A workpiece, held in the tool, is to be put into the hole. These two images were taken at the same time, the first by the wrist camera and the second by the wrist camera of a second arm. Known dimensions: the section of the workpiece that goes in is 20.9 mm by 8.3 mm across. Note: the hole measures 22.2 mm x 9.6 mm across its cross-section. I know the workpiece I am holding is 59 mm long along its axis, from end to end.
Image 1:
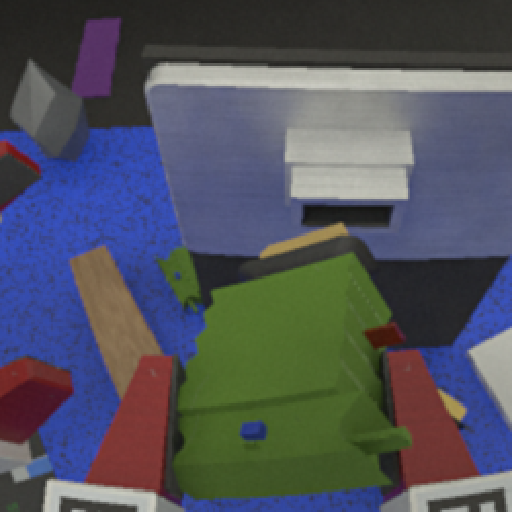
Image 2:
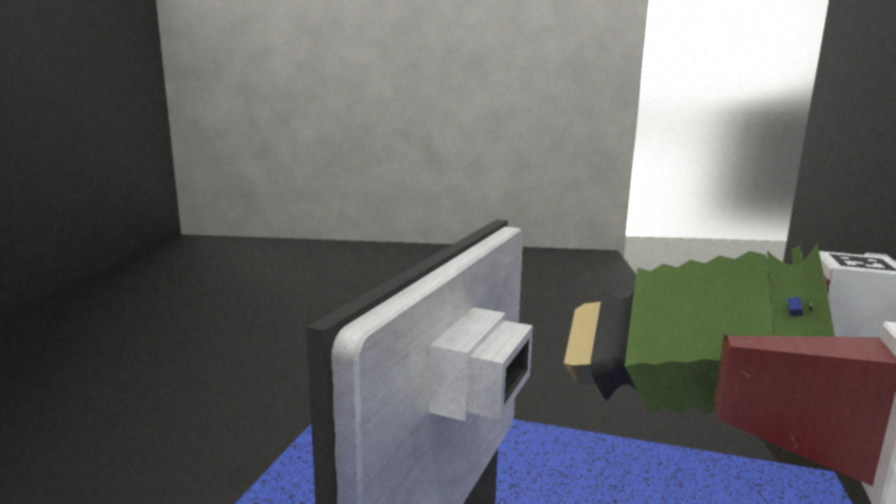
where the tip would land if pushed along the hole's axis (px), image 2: (509,332)
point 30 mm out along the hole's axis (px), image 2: (618,390)
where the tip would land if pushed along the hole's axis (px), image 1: (313,181)
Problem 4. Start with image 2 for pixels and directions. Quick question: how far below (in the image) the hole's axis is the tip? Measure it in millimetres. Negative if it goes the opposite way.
-10
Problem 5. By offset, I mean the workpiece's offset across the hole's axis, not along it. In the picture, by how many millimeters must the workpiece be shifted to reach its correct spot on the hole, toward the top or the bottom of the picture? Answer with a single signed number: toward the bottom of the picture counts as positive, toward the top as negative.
+10 mm
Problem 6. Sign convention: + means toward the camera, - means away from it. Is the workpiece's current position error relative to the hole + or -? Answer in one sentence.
The error is +.
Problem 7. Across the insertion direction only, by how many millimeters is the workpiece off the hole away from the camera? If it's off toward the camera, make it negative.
-16 mm
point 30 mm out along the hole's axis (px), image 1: (348,319)
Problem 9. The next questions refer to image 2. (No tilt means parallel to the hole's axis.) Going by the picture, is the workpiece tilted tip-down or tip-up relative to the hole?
tip-down
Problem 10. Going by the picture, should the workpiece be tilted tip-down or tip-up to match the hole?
tip-up
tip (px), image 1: (311,245)
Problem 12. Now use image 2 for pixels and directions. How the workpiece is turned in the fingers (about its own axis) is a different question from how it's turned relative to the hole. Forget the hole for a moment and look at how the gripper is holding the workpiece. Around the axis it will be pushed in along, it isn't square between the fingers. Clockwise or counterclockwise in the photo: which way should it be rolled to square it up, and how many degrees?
clockwise, 27.6 degrees
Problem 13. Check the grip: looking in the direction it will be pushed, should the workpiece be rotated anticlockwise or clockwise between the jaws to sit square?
It should be rotated clockwise between the jaws.
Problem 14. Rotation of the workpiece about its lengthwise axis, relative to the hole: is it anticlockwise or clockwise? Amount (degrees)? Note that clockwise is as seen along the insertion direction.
29.9° anticlockwise
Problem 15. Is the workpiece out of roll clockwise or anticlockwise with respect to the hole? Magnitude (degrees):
29.9° anticlockwise
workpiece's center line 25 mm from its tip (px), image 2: (670,335)
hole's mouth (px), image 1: (347,216)
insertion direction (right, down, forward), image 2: [-0.91, -0.12, 0.39]
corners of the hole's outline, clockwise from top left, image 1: (305,205), (390,207), (385,226), (305,224)
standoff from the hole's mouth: 18 mm
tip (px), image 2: (574,343)
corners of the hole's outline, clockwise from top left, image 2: (528,341), (526,369), (505,400), (506,370)
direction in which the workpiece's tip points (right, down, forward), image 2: [-0.83, 0.16, 0.54]
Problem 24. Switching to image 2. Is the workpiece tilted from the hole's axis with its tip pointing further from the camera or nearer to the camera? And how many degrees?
13.8° further
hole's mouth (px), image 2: (517,369)
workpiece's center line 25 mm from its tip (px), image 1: (296,328)
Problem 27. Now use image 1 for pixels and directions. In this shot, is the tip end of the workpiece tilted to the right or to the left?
It's tilted to the right.
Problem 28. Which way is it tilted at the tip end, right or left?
right
